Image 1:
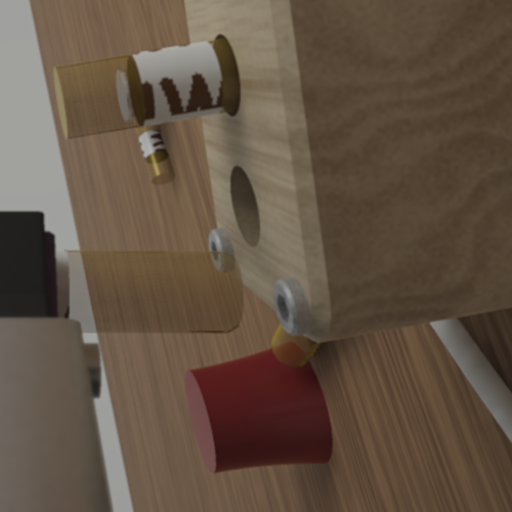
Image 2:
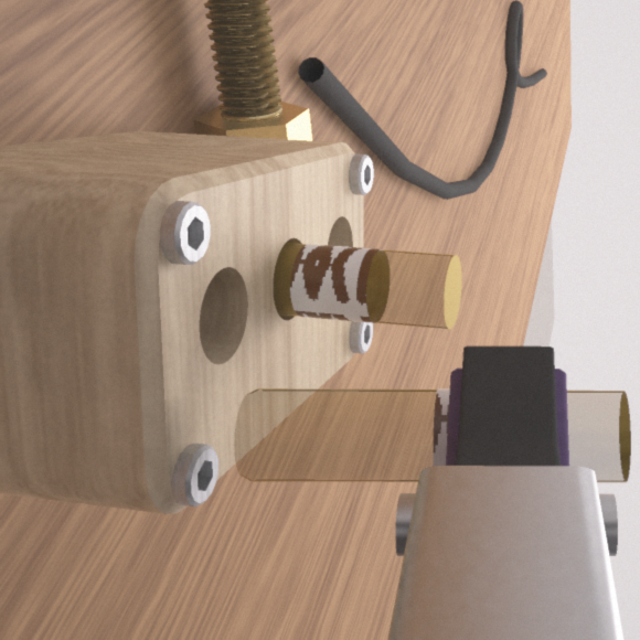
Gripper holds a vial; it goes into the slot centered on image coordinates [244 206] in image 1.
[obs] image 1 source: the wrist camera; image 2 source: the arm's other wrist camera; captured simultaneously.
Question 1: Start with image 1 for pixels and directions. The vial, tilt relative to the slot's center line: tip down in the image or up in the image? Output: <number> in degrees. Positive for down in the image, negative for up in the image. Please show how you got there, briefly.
Tip at [232, 291]
20 mm back along its center line: [76, 291]
If it were straight, that would be at [79, 319]
The difference has a component of 28.3 px up in the image
At about 8.09 px/mm, that's 28.3 / 8.09 = 3.5 mm
Its back end leans asin(3.5 / 20) = 10° that way, so its tip points down in the image
So: 10

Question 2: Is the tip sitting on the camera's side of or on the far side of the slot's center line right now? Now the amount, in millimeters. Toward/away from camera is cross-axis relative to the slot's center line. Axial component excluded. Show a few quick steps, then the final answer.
Image 1: tip at [232, 291], slot at [244, 206]
Image 2: tip at [247, 434], slot at [225, 315]
Let g be the gap along the axis, d the offset away from image 1's camera, and s the offset downward in image 1
s ≈ 10.8 mm
In image 1 it looks 3.7 mm out along the axis: 0.96 g + 0.29 d - 0.01 s = 3.7
In image 2 it looks 13.1 mm across the axis (down is positive): -0.82 d + 0.58 s = 13.1
Solving: g = 6.5 mm, d = -8.3 mm
So: 8.3 mm to the camera's side
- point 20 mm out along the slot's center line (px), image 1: [106, 230]
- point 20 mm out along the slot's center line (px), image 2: [385, 329]
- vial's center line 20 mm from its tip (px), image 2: [425, 435]
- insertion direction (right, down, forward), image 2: [-0.99, -0.07, 0.14]
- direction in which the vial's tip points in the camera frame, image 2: [-1.00, -0.01, -0.02]
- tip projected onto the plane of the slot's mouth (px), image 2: [193, 428]
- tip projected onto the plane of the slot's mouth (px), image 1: [282, 282]

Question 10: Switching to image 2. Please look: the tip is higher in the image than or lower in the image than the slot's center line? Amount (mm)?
13.3 mm lower

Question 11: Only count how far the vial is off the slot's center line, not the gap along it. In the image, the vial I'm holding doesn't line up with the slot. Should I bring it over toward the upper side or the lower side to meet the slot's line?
upper

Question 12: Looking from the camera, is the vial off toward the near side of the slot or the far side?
Near side

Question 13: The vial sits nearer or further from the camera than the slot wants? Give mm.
Nearer, 3.2 mm.
